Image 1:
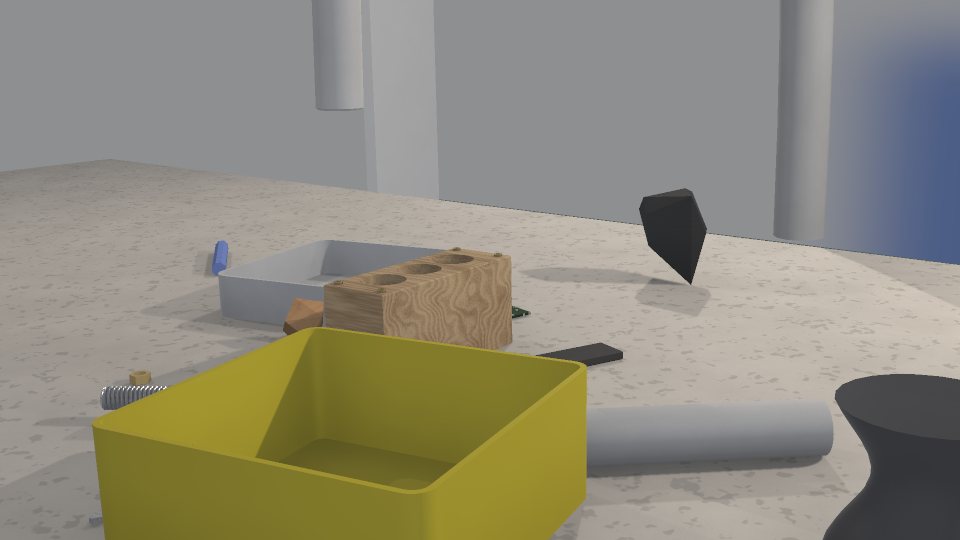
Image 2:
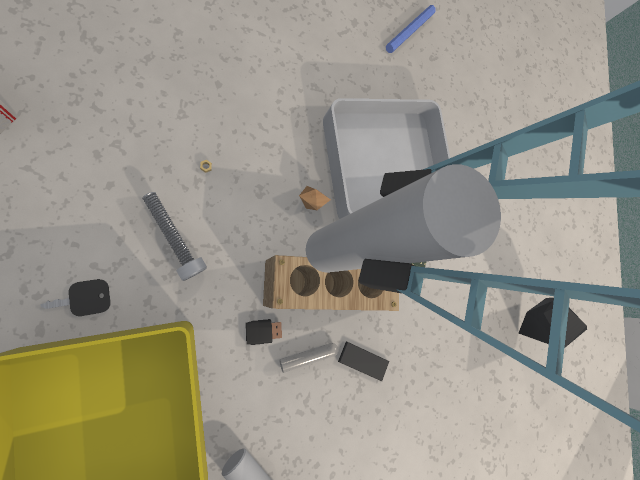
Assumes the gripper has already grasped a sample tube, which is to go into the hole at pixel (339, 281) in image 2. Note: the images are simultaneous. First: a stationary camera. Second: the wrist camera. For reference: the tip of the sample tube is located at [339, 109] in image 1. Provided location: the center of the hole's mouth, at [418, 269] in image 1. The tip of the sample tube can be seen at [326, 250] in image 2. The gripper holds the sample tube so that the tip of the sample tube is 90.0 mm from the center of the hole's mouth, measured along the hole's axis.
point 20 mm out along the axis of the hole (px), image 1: [417, 233]
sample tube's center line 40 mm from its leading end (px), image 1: [337, 28]
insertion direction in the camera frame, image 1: [0.02, 0.97, 0.23]
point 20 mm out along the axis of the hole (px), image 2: [348, 281]
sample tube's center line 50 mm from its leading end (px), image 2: [365, 238]
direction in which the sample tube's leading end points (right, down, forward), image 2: [-0.31, 0.13, 0.94]
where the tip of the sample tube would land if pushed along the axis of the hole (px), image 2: [291, 262]
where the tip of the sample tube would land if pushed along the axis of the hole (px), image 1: [348, 281]

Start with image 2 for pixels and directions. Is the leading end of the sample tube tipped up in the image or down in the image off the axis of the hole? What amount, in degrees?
up, 0.9 degrees

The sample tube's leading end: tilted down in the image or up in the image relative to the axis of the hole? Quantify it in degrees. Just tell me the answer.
up, 0.9 degrees

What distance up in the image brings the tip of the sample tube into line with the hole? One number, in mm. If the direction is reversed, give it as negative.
-22

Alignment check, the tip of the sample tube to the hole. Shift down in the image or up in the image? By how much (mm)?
down, 22 mm

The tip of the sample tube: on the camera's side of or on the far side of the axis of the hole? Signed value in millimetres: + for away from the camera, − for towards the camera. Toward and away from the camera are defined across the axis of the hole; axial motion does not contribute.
-38

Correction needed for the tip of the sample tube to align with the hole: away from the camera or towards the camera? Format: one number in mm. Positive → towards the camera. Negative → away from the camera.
-38
